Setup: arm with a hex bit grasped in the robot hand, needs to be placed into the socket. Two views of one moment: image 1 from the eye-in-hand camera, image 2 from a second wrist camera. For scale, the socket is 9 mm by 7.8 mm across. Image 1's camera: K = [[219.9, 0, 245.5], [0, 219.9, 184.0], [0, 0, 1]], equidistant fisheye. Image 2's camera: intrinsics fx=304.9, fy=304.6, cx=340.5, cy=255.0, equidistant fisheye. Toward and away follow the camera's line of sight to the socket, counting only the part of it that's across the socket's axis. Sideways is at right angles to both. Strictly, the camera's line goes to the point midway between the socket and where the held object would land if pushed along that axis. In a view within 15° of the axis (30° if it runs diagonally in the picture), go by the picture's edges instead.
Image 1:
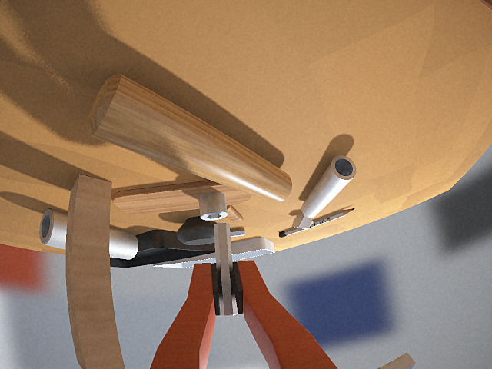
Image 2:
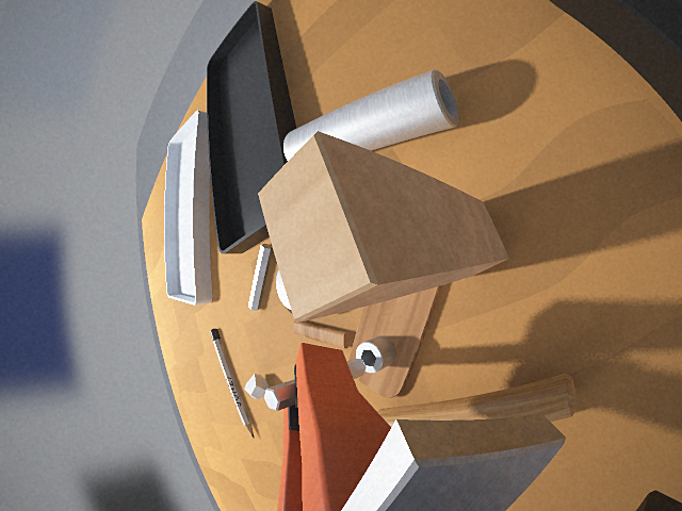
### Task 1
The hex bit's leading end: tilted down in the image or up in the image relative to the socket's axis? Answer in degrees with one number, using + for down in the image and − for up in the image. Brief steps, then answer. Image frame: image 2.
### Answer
Leading end at [359, 366]
30 mm back along its center line: [312, 385]
If it were straight, that would be at [309, 388]
The difference has a component of 2.3 px up in the image
At about 2.59 px/mm, that's 2.3 / 2.59 = 0.9 mm
Its back end leans asin(0.9 / 30) = 2° that way, so its leading end points down in the image
=> 2
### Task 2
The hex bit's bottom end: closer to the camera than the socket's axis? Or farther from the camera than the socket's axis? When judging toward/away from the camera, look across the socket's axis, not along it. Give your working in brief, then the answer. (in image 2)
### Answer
Image 2: leading end at [359, 366], socket at [368, 357]
Image 1: leading end at [221, 224], socket at [214, 216]
Let g be the gap along the axis, d the offset away from image 2's camera, and s the offset downward in image 2
s ≈ 1.8 mm
In image 2 it looks 5.5 mm out along the axis: 0.66 g + 0.75 d - 0.01 s = 5.5
In image 1 it looks 4.6 mm out along the axis: 0.96 g + 0.17 d - 0.22 s = 4.6
Solving: g = 4.6 mm, d = 3.3 mm
=> farther
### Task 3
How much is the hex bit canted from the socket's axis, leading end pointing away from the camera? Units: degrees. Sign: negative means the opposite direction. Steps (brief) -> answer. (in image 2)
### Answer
If it were straight, the hex bit would be seen about 44° from end-on
It's seen about 39° from end-on
Its back end leans 44 - 39 = 5° closer to the camera, so its leading end points farther from the camera
=> 5
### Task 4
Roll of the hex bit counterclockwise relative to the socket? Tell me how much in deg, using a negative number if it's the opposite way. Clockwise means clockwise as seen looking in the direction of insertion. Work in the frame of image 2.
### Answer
-2
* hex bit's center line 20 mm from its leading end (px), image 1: [224, 259]
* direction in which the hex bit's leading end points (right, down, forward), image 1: [-0.09, -0.90, 0.42]
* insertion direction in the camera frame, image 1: [-0.16, -0.90, 0.39]
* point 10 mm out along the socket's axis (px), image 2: [354, 364]
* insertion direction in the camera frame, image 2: [0.67, -0.03, 0.75]
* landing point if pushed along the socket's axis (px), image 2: [365, 363]
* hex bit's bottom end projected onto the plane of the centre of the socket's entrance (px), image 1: [220, 216]
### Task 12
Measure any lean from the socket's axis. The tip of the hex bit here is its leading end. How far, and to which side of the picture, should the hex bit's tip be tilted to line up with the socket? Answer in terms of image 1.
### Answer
4° to the left
